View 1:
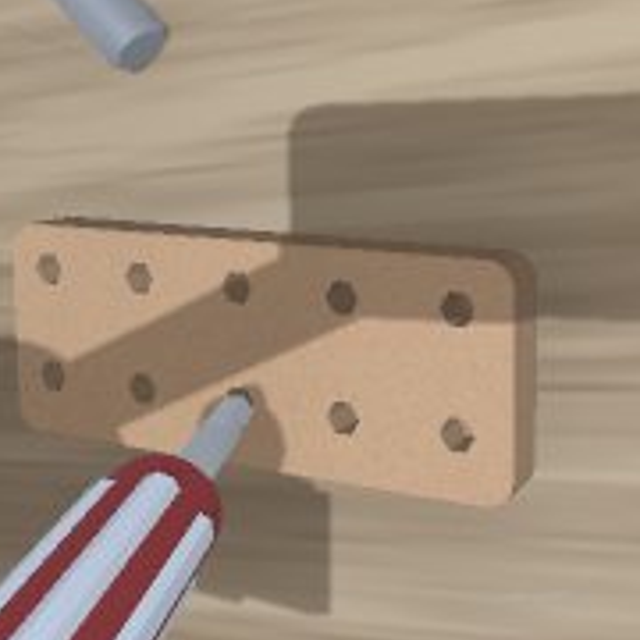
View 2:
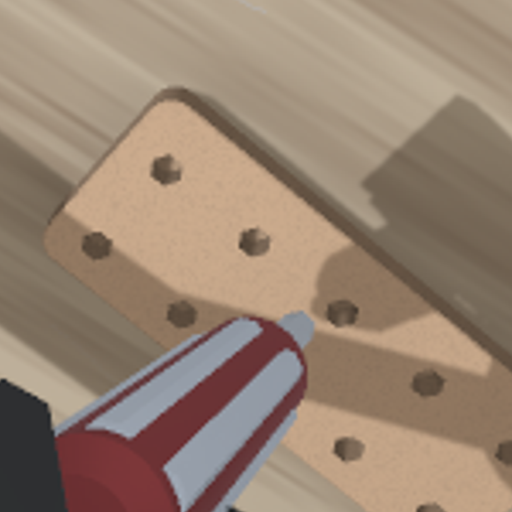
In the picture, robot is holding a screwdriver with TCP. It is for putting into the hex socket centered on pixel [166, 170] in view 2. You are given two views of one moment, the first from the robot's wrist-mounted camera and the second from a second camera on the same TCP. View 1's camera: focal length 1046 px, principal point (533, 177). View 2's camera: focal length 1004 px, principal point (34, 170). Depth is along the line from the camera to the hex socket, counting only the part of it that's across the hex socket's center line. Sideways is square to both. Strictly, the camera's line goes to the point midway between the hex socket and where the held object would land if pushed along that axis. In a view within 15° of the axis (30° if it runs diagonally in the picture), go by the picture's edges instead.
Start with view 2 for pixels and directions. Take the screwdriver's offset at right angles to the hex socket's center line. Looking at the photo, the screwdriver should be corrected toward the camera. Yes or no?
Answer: Yes
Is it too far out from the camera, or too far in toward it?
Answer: Too far out from the camera, 25.4 mm.
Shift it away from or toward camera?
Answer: Toward
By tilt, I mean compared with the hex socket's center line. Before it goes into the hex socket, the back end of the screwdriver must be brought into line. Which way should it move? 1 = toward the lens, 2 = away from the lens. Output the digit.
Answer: 2
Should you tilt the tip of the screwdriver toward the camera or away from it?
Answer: toward
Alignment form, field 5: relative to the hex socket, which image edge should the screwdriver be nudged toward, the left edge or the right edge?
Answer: Left edge
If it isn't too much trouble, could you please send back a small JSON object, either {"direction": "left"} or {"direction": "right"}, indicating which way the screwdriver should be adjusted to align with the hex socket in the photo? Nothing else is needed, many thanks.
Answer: {"direction": "left"}
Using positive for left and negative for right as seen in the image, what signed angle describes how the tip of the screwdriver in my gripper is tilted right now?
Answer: -14°
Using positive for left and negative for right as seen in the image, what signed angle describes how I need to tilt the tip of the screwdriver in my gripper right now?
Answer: 14°
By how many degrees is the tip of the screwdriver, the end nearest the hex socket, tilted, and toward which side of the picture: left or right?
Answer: 14° to the right
